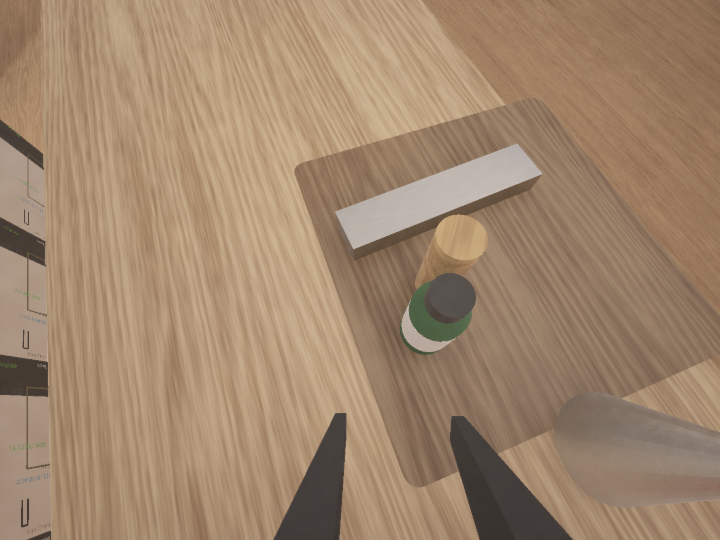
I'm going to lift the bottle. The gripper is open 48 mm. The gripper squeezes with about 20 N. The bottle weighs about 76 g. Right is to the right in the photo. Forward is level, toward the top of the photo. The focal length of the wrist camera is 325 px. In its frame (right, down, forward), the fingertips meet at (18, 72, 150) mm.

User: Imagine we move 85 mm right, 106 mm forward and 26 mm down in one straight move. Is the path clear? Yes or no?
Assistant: No

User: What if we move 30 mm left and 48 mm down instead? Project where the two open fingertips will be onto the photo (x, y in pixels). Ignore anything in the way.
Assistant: (300, 421) and (380, 423)

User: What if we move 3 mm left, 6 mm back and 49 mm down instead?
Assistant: (344, 432) and (425, 434)
